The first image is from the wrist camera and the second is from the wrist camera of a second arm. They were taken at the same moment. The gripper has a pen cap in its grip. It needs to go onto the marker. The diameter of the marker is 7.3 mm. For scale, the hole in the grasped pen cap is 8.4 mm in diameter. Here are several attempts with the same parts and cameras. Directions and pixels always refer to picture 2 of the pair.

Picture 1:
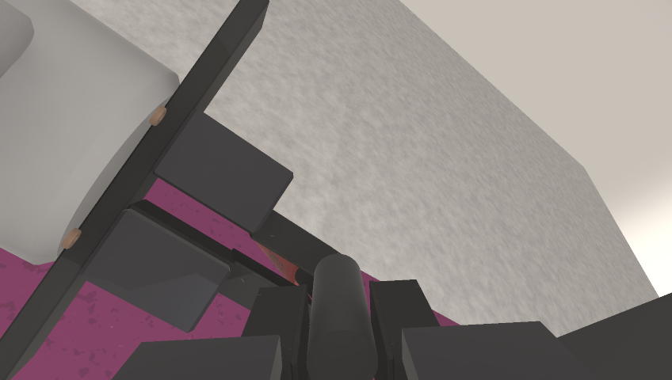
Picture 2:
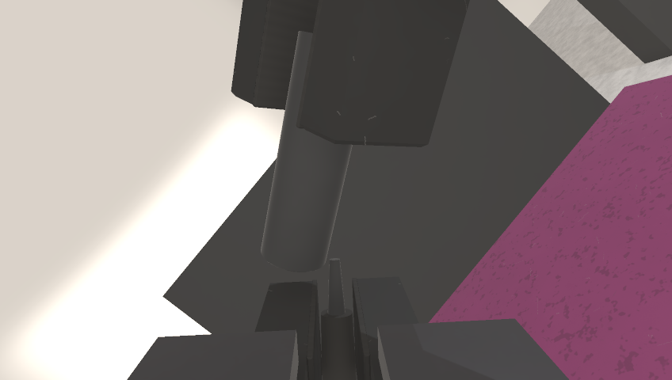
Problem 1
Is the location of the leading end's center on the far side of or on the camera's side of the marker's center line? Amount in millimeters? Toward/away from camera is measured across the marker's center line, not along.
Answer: Camera's side, 6.5 mm
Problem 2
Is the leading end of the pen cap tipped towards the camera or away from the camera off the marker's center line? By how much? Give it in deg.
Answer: Away, 17°
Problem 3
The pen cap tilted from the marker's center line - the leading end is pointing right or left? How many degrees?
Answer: Left, 13°
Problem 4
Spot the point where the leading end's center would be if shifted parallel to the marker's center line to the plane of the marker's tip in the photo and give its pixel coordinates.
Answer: [293, 267]
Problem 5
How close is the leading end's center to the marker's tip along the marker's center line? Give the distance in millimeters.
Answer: 2.3 mm

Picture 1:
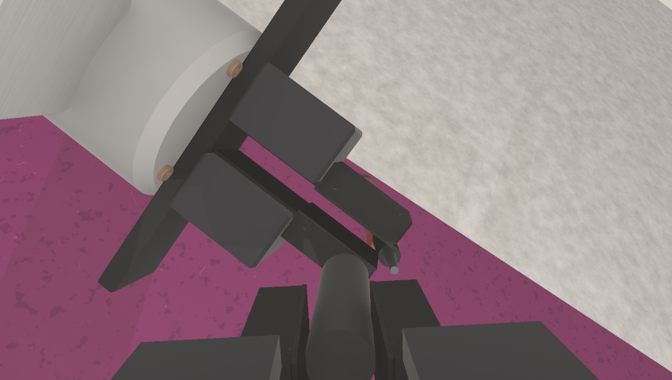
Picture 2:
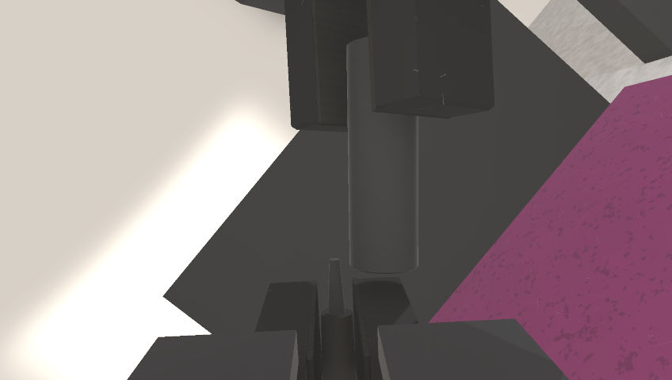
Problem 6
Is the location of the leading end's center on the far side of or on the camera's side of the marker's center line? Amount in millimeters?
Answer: Camera's side, 9.2 mm
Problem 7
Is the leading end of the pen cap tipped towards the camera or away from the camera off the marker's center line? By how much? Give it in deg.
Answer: Away, 2°
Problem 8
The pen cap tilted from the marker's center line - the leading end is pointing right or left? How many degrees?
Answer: Left, 1°
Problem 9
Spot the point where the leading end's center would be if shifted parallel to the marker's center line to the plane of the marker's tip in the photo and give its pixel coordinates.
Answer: [383, 267]
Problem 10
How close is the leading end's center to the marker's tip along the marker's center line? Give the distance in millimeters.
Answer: 0.4 mm

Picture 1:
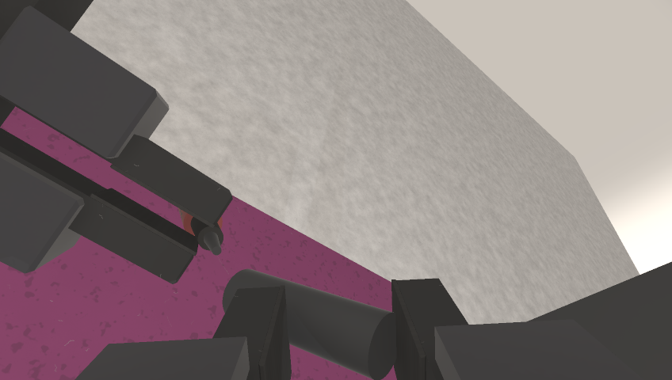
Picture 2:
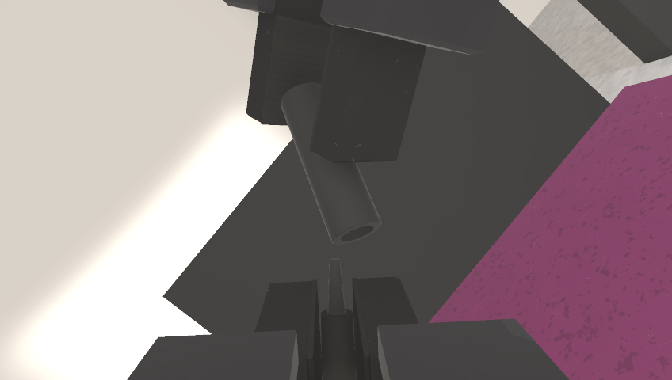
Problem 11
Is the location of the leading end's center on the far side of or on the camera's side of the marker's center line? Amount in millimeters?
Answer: Far side, 10.3 mm
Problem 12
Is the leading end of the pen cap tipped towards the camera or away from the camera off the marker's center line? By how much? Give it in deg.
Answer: Towards, 24°
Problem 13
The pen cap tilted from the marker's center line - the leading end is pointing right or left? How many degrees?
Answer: Right, 18°
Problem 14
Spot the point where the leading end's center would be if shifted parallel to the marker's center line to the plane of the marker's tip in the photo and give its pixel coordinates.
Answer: [357, 249]
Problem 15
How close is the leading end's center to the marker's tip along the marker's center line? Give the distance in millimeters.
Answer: 3.7 mm

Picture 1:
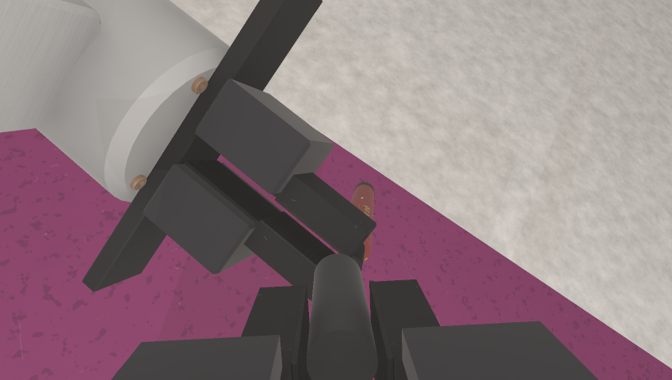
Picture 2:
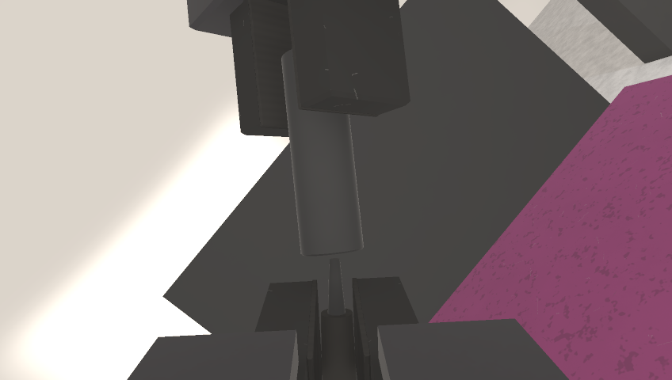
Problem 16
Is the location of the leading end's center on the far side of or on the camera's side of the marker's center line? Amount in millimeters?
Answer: Camera's side, 3.5 mm
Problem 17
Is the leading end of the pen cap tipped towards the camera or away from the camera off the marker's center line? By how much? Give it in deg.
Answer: Towards, 5°
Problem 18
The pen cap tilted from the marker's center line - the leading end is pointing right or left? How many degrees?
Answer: Right, 4°
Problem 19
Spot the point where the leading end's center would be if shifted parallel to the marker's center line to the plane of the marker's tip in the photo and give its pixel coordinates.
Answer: [332, 262]
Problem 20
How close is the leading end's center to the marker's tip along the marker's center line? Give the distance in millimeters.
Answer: 2.2 mm
